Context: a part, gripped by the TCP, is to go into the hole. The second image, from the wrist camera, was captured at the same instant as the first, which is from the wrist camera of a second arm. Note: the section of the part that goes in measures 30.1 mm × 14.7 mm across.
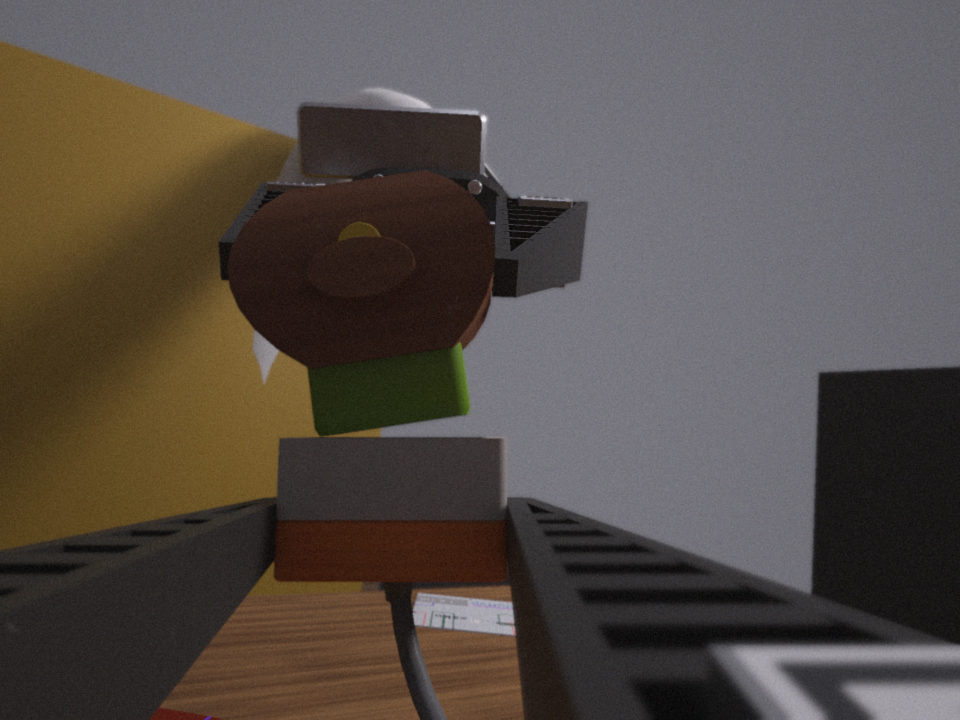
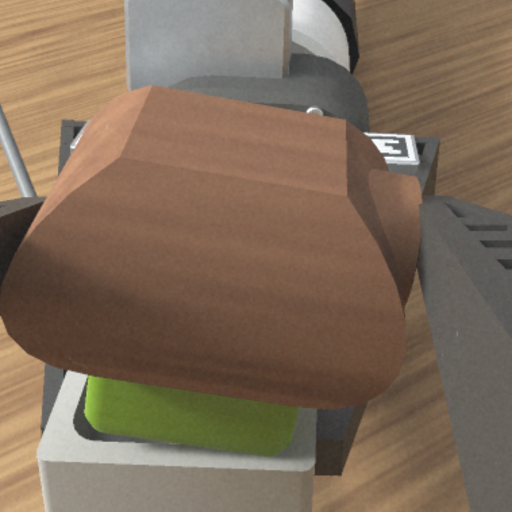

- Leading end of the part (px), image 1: [396, 425]
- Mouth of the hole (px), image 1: [401, 437]
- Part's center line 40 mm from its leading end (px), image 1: [370, 232]
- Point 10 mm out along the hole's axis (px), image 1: [401, 385]
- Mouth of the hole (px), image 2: [189, 394]
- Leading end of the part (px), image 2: [193, 404]
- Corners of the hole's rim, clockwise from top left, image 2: [98, 346], [297, 354], [291, 449], [65, 439]
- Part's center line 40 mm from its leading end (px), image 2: [234, 185]
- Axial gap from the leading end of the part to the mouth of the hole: 2.4 mm
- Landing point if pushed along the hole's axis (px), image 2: [193, 415]
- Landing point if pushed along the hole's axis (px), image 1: [396, 437]
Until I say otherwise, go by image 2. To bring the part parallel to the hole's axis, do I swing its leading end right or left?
Right
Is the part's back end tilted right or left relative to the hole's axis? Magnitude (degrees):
Right, 8.7 deg
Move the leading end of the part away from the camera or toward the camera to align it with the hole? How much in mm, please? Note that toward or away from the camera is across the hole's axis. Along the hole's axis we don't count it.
Away, 4.0 mm
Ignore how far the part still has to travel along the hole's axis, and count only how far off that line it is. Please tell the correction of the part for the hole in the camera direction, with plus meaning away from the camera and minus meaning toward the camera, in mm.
+4.0 mm
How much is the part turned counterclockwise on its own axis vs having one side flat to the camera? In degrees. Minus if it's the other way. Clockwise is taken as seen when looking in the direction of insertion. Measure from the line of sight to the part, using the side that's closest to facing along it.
-0.6
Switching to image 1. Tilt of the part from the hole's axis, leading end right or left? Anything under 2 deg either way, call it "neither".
Right
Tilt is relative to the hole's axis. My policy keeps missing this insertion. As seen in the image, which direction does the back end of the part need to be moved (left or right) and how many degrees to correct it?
Right, 8.7 degrees
